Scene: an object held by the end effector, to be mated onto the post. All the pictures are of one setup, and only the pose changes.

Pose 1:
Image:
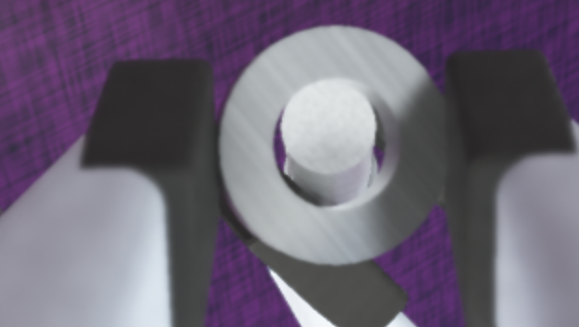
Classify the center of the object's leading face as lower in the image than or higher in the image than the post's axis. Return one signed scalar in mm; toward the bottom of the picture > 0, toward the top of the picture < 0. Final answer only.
6.7

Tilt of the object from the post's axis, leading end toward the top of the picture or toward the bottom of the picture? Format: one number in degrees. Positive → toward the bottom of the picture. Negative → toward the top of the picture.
-8.4
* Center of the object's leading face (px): [325, 143]

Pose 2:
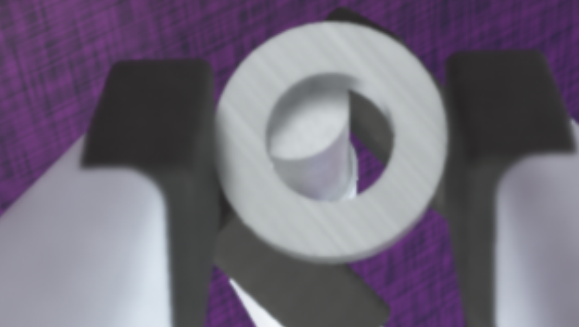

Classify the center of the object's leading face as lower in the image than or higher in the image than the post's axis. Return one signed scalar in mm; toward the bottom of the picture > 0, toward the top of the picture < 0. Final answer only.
4.6

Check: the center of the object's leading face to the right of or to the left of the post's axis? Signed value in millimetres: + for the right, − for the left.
3.9

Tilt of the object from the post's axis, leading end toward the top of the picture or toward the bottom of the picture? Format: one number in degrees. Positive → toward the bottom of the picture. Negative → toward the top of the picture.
0.0
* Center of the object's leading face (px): [332, 148]

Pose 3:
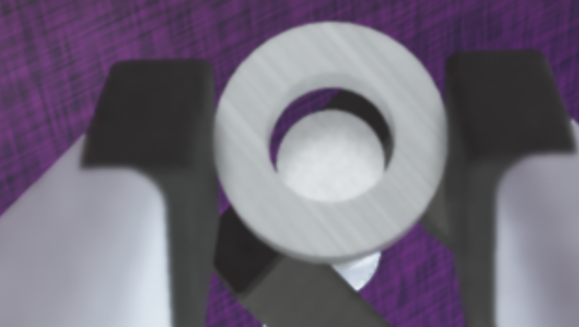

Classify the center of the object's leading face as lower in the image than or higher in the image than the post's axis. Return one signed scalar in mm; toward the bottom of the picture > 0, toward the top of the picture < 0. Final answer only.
0.1

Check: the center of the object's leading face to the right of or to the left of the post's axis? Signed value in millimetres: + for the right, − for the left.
0.2

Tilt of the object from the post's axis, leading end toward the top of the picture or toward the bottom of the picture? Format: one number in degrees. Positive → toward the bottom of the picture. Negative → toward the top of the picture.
-0.3
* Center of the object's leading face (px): [331, 148]

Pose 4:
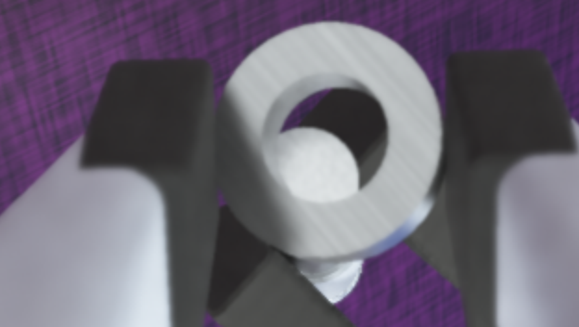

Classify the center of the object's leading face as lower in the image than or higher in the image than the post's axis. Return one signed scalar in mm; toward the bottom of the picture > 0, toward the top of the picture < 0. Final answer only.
-1.8

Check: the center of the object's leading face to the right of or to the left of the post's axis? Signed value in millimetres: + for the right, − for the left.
3.4

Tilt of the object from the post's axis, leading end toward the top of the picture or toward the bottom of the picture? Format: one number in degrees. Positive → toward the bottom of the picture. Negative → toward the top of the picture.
-0.3
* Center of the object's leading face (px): [337, 148]
